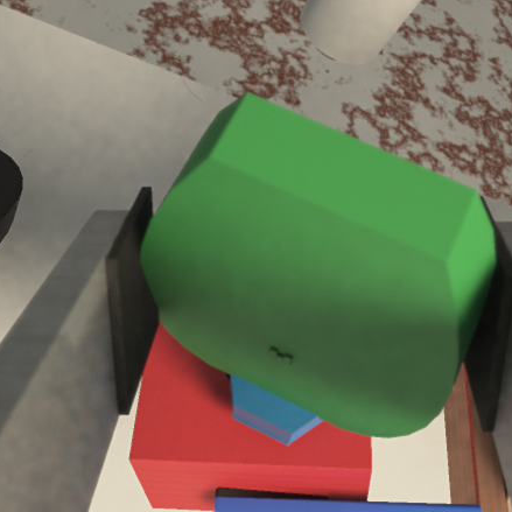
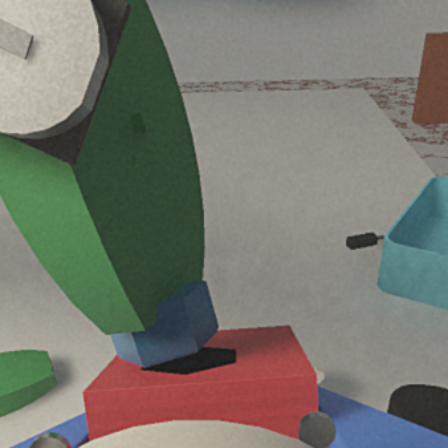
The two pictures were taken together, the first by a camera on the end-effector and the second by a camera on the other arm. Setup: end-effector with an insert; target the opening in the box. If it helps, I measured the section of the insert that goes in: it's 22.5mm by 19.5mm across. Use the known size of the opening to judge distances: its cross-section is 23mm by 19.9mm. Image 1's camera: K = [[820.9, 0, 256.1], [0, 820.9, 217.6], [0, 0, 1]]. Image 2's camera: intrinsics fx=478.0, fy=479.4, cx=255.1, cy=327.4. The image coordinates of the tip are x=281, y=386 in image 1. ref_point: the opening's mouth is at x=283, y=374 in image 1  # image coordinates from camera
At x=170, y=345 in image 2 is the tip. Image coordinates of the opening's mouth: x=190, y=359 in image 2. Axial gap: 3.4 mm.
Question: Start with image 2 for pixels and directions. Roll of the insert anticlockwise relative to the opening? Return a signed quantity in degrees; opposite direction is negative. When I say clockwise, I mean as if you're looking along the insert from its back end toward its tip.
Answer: -22
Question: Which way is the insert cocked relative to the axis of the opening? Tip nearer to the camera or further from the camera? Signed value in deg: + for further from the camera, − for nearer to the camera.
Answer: 5
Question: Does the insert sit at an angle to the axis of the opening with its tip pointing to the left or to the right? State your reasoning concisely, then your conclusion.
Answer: Tip at x=170, y=345
30 mm back along its center line: x=126, y=206
If it were straight, that would be at x=155, y=202
The difference has a component of 28.9 px to the left
At about 5.1 px/mm, that's 28.9 / 5.1 = 5.7 mm
Its back end leans asin(5.7 / 30) = 11° that way, so its tip points to the right
Final answer: Right
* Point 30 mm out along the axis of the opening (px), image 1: x=278, y=294
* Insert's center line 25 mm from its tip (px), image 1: x=293, y=346
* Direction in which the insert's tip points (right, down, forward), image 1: [-0.05, 0.45, 0.89]
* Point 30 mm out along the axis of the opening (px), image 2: x=177, y=218
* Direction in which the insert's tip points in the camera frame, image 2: [0.23, 0.92, 0.32]
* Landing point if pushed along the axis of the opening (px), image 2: x=171, y=360
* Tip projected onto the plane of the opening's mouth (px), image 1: x=282, y=394
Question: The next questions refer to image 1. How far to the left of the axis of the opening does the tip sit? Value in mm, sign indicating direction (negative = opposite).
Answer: 0.5
